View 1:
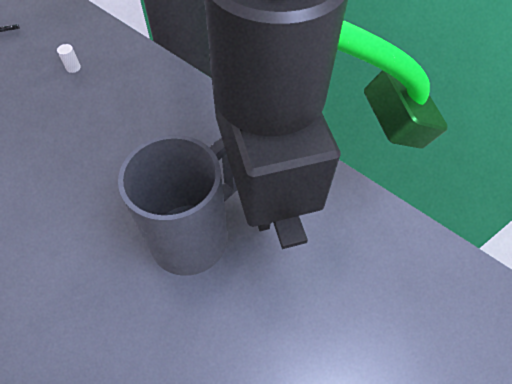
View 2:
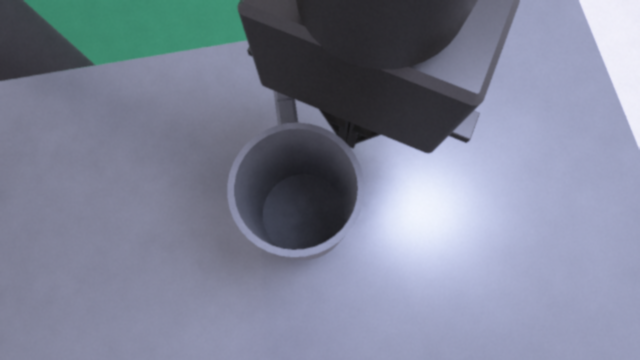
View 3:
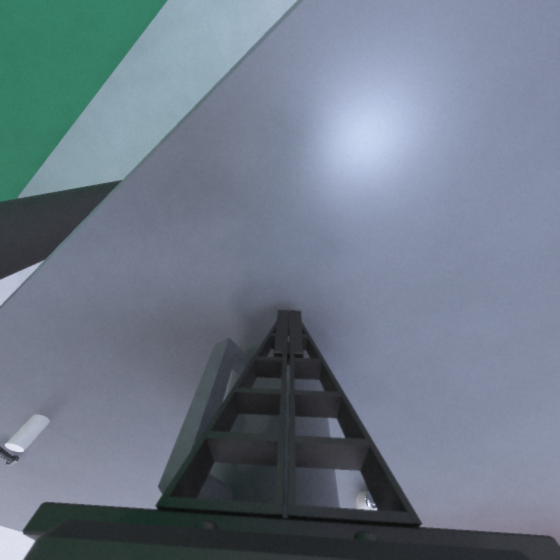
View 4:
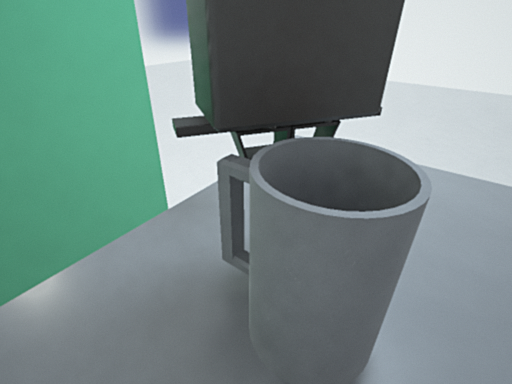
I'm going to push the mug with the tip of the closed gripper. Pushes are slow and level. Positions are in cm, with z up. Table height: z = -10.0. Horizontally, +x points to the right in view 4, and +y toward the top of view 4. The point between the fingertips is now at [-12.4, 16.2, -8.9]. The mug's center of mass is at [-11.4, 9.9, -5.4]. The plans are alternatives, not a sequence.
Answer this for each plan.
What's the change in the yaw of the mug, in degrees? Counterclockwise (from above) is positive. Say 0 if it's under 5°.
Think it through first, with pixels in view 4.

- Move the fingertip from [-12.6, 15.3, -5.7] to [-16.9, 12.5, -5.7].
Center of mass: [307, 263]
Path: [277, 211] to [209, 236]
Looking along the push, its line passes 5.1 cm right of the center of mass.
Pushing on the right turns it counterclockwise.
Answer: 23

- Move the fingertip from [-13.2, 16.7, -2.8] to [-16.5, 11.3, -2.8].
Center of mass: [307, 263]
Path: [269, 162] to [210, 207]
Looking along the push, its line passes 5.1 cm right of the center of mass.
Pushing on the right turns it counterclockwise.
Answer: 33
